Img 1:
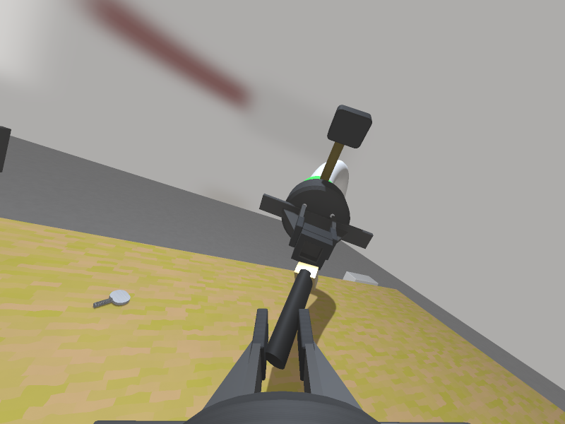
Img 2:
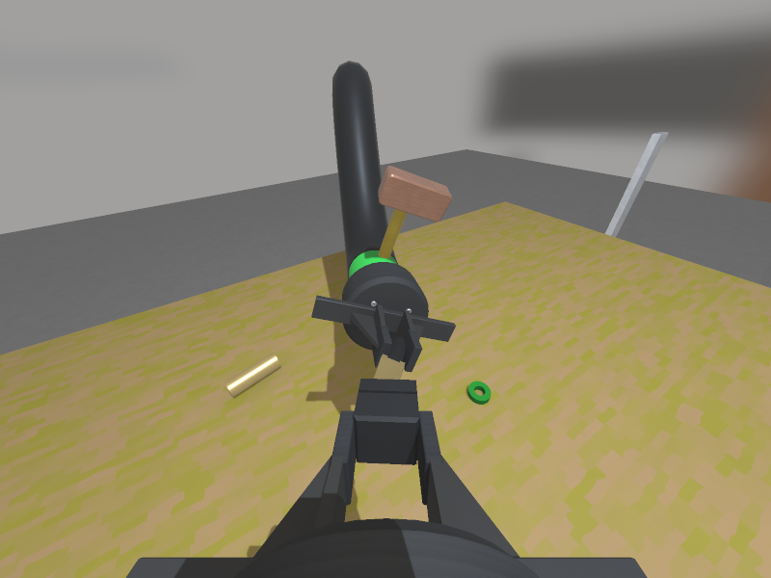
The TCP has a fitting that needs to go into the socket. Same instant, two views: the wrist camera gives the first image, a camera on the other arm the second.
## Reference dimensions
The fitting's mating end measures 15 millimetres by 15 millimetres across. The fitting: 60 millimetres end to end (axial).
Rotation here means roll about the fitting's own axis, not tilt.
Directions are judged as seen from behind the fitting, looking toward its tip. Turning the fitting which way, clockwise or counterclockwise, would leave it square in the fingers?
Clockwise

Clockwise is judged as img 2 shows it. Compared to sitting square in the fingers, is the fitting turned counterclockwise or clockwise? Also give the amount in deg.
Clockwise, 6°

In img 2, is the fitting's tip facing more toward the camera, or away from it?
Toward

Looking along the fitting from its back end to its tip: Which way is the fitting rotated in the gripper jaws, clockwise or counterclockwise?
Counterclockwise
